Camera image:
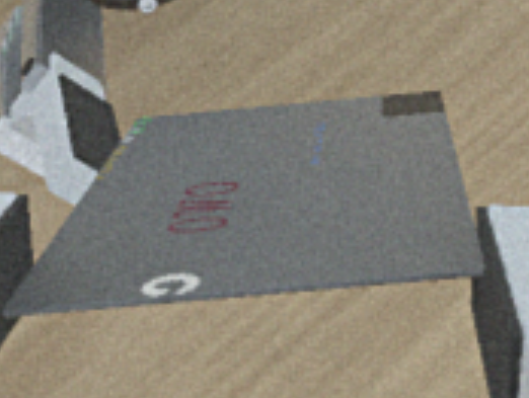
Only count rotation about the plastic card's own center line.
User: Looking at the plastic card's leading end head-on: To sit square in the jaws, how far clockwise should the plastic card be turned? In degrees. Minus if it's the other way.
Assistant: -7
